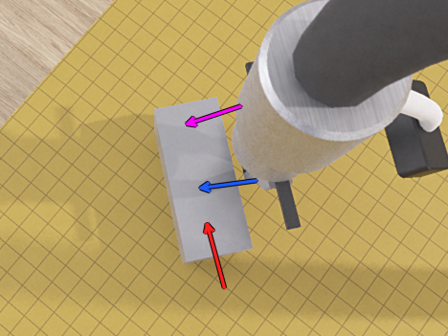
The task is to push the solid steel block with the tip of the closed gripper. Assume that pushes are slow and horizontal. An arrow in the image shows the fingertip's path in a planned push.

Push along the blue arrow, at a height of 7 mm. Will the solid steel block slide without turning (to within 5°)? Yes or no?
Yes
